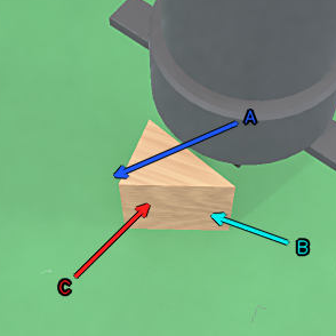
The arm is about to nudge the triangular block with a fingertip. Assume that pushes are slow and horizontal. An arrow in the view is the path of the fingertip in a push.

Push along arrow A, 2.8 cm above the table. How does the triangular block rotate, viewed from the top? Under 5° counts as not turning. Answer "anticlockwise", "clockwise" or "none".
anticlockwise
